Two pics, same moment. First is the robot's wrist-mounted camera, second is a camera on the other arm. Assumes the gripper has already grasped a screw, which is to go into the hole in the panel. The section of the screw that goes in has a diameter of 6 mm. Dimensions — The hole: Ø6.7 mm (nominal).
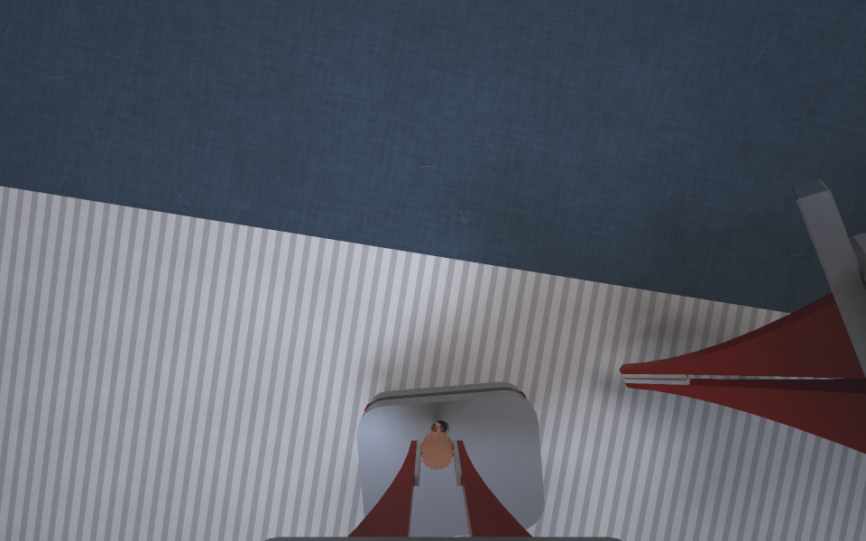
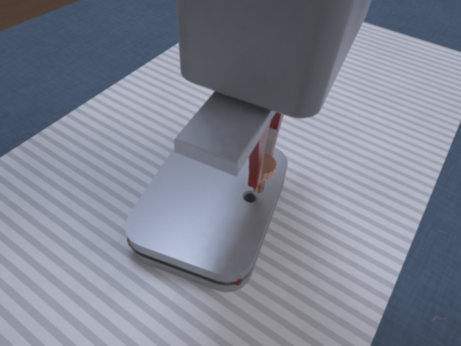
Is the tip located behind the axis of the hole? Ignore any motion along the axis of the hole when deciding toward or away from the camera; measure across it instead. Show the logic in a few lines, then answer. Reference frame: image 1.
Image 1: tip at (436, 427), hole at (441, 428)
Image 2: tip at (258, 189), hole at (250, 196)
Let g be the gap along the axis, d the offset away from image 1's camera, and s the offset to the right in image 1
s ≈ -2.3 mm
In image 1 it looks -0.4 mm out along the axis: 0.47 g + 0.88 d + 0.01 s = -0.4
In image 2 it looks 3.9 mm across the axis (right is positive): -0.96 d - 0.28 s = 3.9
Solving: g = 5.5 mm, d = -3.4 mm
So: No
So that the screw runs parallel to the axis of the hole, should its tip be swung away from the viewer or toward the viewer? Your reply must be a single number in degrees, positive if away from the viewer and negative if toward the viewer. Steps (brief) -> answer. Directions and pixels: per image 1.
If it were straight, the screw would be seen about 28° from end-on
It's seen about 26° from end-on
Its back end leans 28 - 26 = 2° toward the viewer, so its tip points away from the viewer
So: -2
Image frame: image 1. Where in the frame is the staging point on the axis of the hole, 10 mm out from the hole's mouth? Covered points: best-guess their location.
(441, 439)
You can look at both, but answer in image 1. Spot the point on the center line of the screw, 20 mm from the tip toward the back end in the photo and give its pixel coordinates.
(437, 450)
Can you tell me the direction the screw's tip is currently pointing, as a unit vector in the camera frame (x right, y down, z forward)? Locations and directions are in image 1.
[0.00, 0.00, 1.00]
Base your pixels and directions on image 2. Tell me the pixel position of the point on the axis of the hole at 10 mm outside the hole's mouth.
(251, 185)
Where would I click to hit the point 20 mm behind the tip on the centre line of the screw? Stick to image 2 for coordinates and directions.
(262, 166)
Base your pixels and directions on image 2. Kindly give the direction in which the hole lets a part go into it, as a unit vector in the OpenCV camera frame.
[-0.03, 0.65, 0.76]
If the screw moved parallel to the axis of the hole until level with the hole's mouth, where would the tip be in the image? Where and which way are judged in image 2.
(257, 195)
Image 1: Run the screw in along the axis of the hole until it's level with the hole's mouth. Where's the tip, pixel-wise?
(436, 422)
